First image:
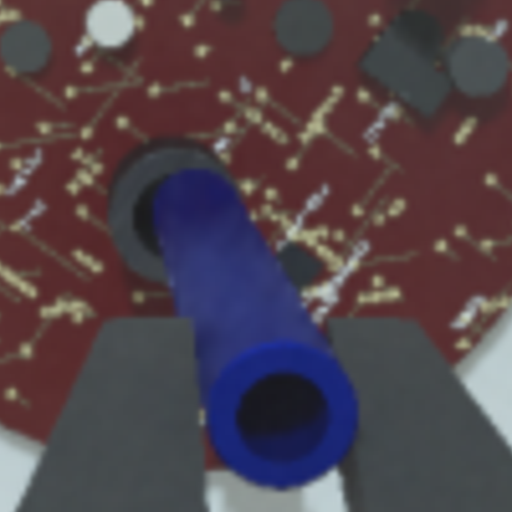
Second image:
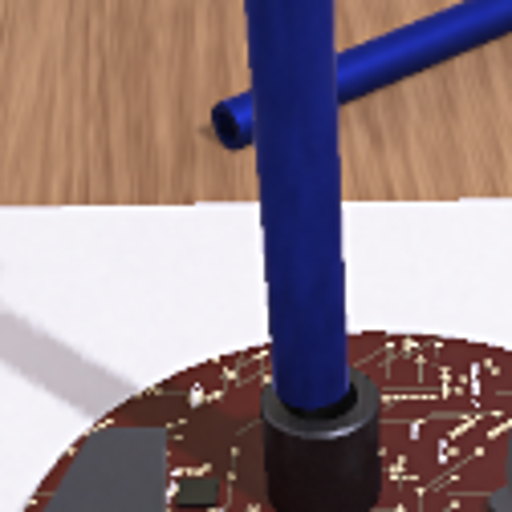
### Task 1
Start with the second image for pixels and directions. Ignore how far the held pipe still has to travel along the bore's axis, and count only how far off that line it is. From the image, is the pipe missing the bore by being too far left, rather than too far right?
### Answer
Yes
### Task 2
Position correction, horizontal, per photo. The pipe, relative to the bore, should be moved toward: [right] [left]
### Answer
Right
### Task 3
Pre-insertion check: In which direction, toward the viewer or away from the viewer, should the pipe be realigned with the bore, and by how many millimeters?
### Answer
Away from the viewer, 2.0 mm
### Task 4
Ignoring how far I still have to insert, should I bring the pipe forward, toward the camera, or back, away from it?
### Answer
I should bring it back.
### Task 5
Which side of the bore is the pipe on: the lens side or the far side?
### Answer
the lens side
